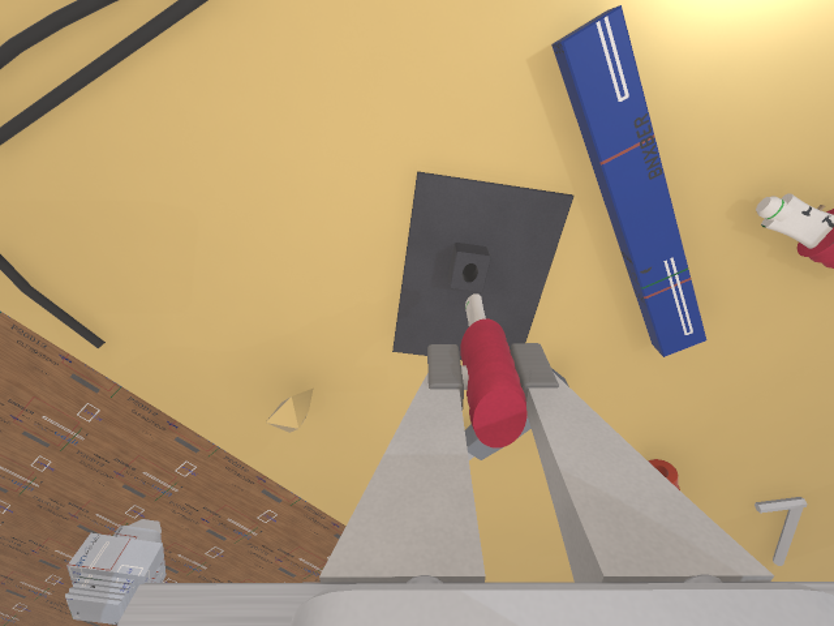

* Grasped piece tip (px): (472, 302)
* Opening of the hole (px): (470, 273)
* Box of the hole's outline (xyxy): [462, 263, 478, 282]
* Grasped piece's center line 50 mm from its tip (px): (494, 397)
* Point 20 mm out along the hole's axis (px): (476, 296)
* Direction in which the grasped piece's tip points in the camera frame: [0.01, -0.49, 0.87]
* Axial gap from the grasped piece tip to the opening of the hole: 17.8 mm
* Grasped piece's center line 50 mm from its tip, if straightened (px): (494, 397)
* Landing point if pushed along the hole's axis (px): (467, 281)
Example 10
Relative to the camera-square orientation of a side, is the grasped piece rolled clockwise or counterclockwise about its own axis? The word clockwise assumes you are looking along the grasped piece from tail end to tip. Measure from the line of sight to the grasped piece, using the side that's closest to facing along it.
Clockwise
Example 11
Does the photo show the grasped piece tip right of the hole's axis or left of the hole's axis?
Left
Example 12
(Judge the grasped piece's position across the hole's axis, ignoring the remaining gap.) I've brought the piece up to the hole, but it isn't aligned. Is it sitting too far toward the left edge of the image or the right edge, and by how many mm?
The left edge, 1.6 mm
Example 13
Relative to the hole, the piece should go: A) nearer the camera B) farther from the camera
A
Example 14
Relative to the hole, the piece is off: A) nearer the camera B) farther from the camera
B
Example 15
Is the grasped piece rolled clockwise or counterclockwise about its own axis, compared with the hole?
Counterclockwise
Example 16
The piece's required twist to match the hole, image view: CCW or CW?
CW
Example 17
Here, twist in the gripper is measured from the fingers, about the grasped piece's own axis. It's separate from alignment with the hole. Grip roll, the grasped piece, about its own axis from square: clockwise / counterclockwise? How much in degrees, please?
0°
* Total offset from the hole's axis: 3.5 mm
